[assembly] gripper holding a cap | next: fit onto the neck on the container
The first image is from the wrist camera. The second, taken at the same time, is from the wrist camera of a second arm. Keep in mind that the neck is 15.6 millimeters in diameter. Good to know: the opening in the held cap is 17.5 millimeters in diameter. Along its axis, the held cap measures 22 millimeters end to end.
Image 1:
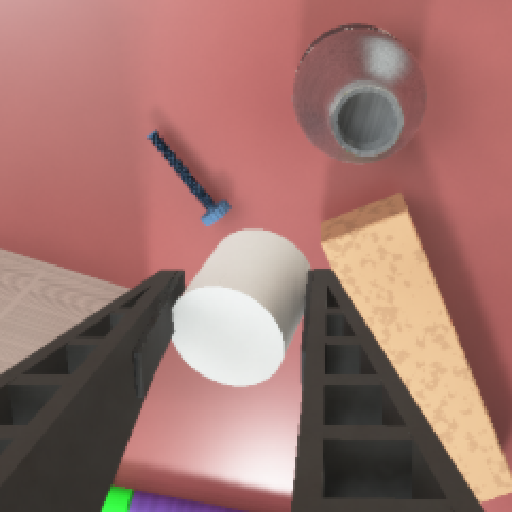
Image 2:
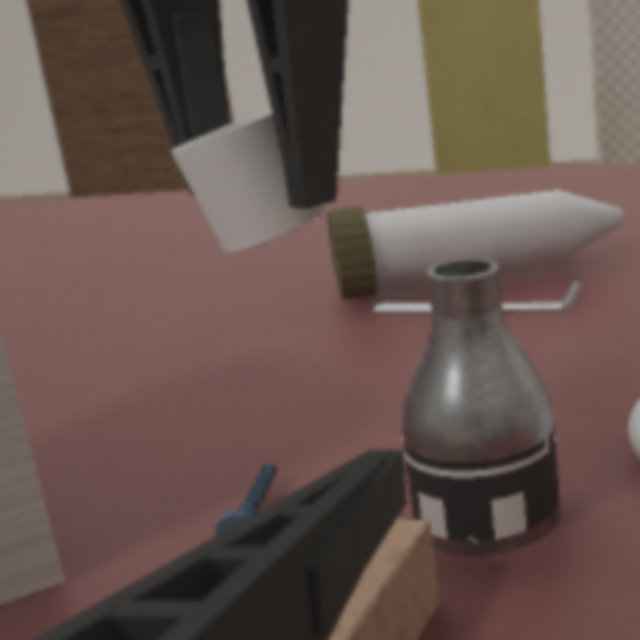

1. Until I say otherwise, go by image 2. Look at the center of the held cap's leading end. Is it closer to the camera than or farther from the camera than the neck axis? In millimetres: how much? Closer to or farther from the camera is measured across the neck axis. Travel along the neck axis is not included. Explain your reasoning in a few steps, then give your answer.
Leading end at (277, 228), neck at (462, 268)
Gap along the axis ≈ 13.8 mm
Pushed straight on, it lands at (287, 293)
Its miss has a component of 5.8 px closer to the camera
Scale that way ≈ 1.34 px/mm
Offset = 5.8 / 1.34 = 4.3 mm
So: 4.3 mm closer
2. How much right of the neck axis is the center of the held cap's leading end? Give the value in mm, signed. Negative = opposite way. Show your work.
Leading end at (277, 228), neck at (462, 268)
Gap along the axis ≈ 13.8 mm
Pushed straight on, it lands at (287, 293)
Its miss has a component of 176.8 px left
Scale that way ≈ 4.83 px/mm
Offset = 176.8 / 4.83 = 36.6 mm
So: -36.6
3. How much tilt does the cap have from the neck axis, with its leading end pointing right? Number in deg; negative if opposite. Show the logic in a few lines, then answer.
Leading end at (277, 228)
20 mm back along its center line: (230, 136)
If it were straight, that would be at (261, 130)
The difference has a component of 32.3 px left
At about 5.37 px/mm, that's 32.3 / 5.37 = 6.0 mm
Its tail end leans asin(6.0 / 20) = 17° that way, so its leading end points right
So: 17
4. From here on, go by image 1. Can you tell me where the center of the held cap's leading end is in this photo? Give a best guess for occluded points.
(262, 275)
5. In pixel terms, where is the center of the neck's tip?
(367, 121)
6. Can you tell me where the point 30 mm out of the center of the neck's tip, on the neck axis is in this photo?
(376, 152)
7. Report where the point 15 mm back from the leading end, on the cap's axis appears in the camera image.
(237, 317)
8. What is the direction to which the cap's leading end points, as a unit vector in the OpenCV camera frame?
[0.26, -0.43, 0.86]
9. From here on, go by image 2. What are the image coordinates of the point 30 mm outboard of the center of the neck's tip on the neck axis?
(448, 130)
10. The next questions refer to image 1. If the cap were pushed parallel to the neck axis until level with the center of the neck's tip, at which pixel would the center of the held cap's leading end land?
(267, 252)
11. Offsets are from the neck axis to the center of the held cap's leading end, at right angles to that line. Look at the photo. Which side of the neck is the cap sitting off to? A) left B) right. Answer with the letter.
A
